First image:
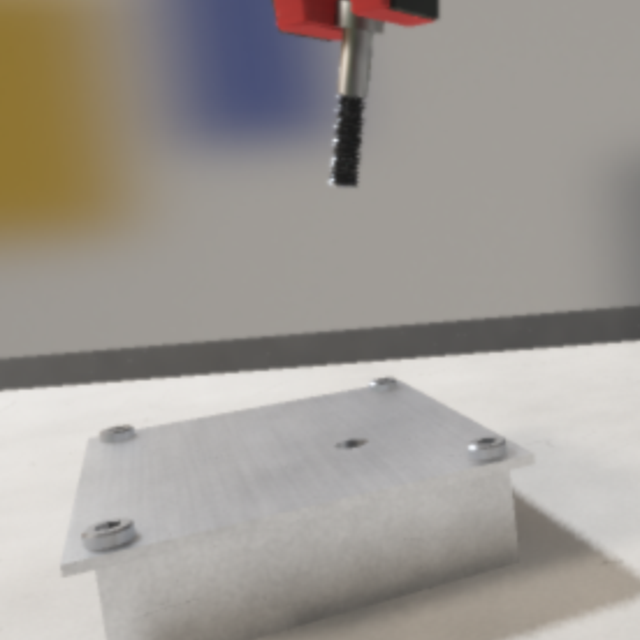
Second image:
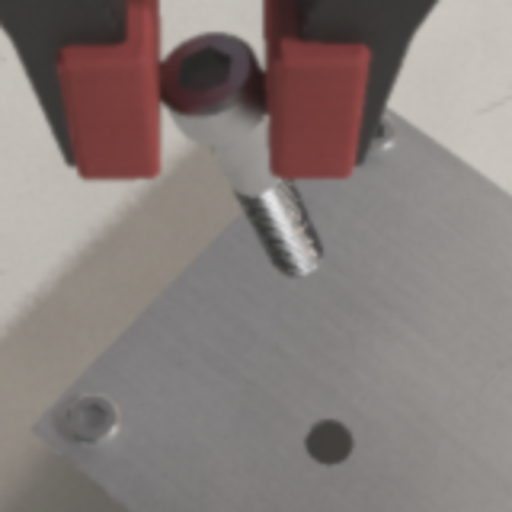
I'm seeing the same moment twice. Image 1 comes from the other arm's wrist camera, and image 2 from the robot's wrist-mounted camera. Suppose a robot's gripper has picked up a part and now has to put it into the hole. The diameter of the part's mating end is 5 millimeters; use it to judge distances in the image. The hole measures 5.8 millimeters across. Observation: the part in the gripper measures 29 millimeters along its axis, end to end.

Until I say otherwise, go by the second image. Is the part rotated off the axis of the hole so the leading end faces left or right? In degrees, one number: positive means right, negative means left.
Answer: 15
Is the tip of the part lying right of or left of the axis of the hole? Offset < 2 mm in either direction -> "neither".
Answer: Left
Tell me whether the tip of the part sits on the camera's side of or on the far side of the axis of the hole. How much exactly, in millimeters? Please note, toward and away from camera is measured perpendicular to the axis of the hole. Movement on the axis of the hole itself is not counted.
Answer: Far side, 0.3 mm
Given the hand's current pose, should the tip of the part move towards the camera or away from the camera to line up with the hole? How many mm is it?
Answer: Towards, 0.3 mm
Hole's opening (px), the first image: (351, 443)
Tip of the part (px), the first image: (343, 185)
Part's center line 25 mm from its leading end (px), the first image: (358, 28)
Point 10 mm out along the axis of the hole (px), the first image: (344, 387)
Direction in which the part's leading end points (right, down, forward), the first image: [-0.15, 0.96, 0.23]
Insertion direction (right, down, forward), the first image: [0.10, 0.99, 0.11]
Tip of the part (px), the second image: (297, 254)
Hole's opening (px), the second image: (329, 441)
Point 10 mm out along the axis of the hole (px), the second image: (335, 410)
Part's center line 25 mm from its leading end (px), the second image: (220, 100)
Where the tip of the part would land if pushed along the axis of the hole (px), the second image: (278, 431)
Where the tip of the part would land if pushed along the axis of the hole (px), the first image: (375, 447)
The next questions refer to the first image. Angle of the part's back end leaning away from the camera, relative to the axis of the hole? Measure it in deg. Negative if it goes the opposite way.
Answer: -10
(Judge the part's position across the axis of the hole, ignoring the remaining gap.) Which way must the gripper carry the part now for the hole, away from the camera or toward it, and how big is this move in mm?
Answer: Away from the camera, 4.7 mm.
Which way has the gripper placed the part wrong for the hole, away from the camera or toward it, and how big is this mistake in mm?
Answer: Toward the camera, 4.7 mm.
